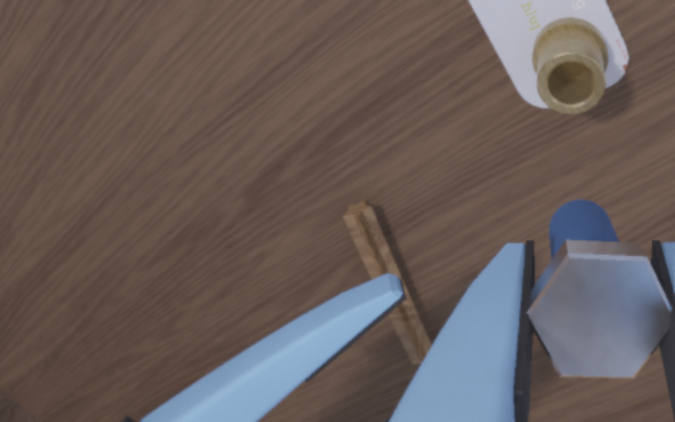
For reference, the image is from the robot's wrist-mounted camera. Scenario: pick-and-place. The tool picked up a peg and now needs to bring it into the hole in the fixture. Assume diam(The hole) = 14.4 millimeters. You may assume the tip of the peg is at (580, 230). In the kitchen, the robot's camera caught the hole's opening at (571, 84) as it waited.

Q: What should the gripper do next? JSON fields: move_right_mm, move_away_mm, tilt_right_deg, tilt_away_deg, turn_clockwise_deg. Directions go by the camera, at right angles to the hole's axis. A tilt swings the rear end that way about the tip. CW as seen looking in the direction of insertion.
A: {"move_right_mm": -0.8, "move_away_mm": 6.3, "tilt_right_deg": -3, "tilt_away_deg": 22, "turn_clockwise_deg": 0}
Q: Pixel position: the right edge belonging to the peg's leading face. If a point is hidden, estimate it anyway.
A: (611, 228)
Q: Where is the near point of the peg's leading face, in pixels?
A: (578, 199)
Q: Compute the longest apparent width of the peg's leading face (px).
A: 63 px
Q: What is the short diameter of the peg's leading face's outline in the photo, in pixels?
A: 60 px
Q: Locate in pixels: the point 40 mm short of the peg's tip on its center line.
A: (598, 304)
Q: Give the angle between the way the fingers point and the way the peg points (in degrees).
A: 11.1 deg
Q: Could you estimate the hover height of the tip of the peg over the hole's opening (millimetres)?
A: 80 mm
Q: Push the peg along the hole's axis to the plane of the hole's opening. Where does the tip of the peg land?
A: (573, 65)
